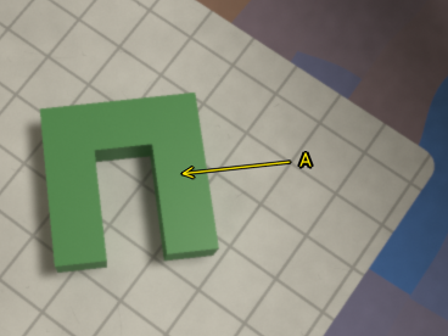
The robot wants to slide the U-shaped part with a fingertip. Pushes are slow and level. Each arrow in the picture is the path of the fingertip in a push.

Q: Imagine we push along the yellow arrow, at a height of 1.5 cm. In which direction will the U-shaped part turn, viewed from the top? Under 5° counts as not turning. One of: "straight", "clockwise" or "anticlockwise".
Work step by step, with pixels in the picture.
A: The push goes from (289, 162) to (183, 173).
In the picture, it goes mostly left.
The center of mass is at (125, 174).
The push's line passes through the center of mass.
Pushing left, through the center of mass, slides it with almost no turn.
Answer: straight
